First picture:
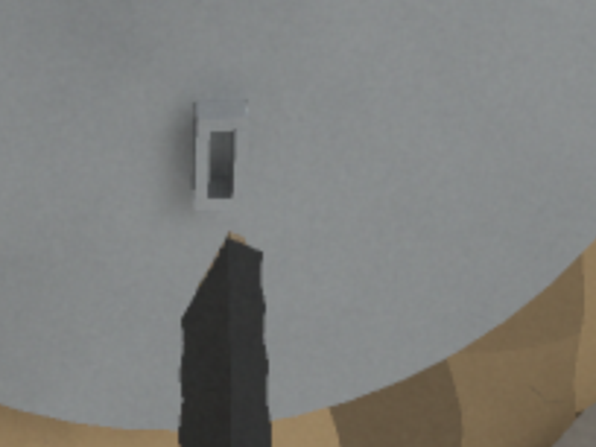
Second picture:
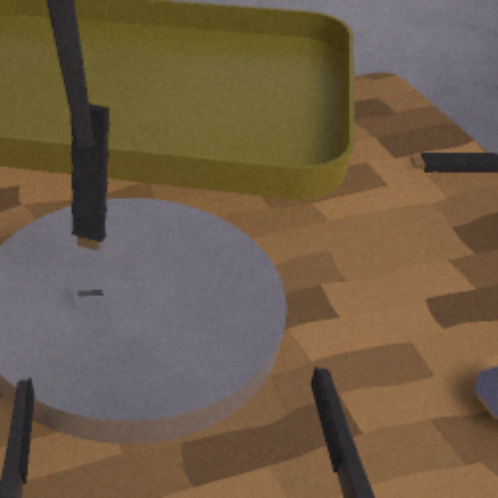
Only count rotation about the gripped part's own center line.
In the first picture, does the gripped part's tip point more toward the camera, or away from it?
away
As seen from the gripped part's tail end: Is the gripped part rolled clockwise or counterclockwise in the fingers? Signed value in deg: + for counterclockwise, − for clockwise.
-26
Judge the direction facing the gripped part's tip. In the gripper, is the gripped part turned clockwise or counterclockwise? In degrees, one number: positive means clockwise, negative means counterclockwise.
-26
